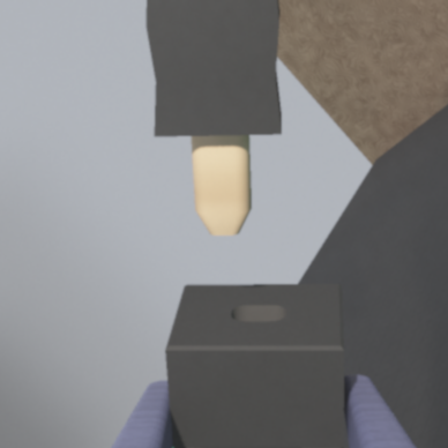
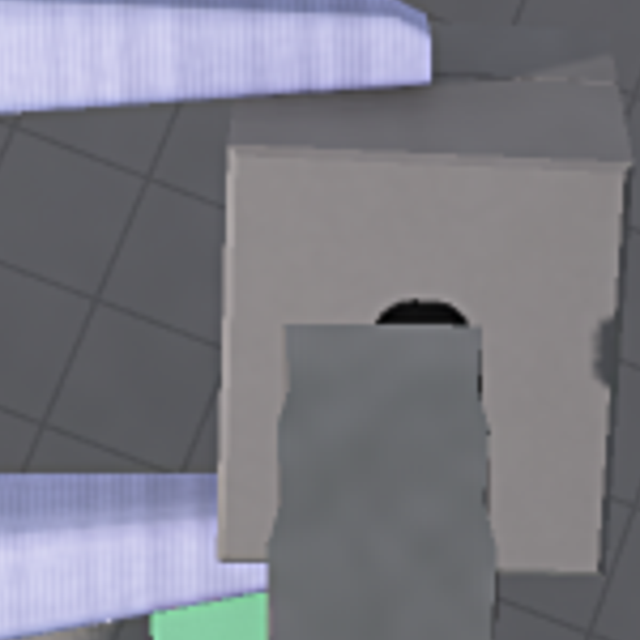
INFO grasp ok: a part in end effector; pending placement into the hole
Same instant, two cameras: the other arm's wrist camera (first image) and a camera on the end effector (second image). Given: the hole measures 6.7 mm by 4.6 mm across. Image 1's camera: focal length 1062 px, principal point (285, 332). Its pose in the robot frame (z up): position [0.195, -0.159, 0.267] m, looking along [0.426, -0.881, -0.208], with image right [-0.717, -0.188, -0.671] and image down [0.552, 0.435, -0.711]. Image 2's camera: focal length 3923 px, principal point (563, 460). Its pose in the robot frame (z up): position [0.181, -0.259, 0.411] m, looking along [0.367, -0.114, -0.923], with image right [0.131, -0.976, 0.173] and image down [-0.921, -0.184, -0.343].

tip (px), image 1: (224, 231)
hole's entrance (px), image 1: (258, 313)
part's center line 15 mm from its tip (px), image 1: (218, 102)
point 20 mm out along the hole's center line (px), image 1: (253, 152)
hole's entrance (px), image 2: (421, 368)
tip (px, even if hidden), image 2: (383, 379)
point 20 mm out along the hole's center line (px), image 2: (424, 533)
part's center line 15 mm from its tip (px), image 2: (382, 509)
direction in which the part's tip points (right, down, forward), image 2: [-0.04, -0.36, 0.93]
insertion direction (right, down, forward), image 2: [-0.04, -0.36, 0.93]
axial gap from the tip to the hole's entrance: 11 mm
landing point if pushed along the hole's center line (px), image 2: (383, 295)
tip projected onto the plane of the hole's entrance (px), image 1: (228, 319)
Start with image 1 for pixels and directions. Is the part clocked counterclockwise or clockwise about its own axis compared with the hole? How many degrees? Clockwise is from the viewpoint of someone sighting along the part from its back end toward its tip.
2° counterclockwise
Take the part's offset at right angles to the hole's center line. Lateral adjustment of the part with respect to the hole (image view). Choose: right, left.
Right
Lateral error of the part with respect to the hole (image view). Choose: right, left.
Left
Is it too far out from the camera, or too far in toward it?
Too far in toward the camera, 2 mm.
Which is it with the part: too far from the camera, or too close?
Too close to the camera, 2 mm.
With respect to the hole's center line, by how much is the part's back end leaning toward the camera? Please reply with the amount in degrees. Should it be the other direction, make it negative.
0
